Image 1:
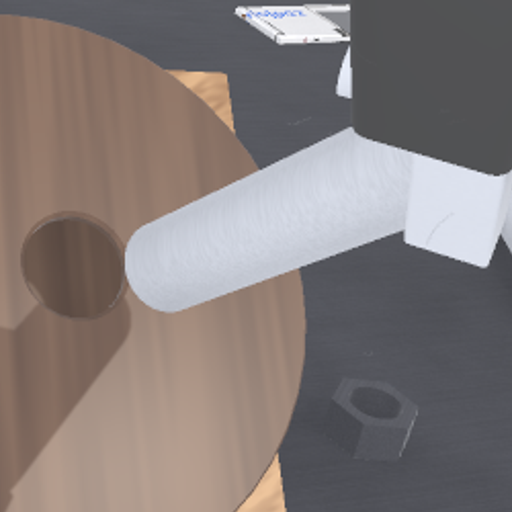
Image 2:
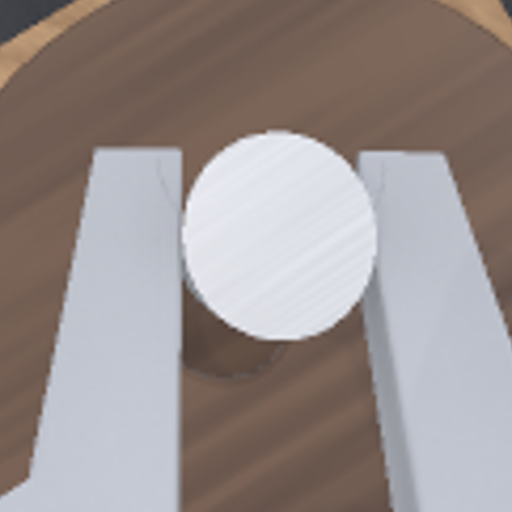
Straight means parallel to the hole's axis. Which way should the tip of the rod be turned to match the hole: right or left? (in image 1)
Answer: Right

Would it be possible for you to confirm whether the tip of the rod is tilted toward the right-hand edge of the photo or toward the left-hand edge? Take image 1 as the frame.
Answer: It is tilted toward the left-hand edge.

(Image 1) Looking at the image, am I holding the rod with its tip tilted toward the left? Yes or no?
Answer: Yes

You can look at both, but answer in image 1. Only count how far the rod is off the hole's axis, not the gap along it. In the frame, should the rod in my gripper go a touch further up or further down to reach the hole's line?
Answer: up

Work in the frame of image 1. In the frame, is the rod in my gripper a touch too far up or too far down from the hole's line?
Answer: down

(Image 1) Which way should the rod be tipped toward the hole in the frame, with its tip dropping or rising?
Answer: dropping

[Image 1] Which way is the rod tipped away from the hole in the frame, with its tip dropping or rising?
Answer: rising

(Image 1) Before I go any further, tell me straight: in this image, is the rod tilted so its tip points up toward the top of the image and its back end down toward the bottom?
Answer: Yes

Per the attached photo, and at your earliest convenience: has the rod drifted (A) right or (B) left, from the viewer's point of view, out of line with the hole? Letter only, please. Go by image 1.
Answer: A

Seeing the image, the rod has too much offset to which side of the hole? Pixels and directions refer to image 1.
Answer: The right
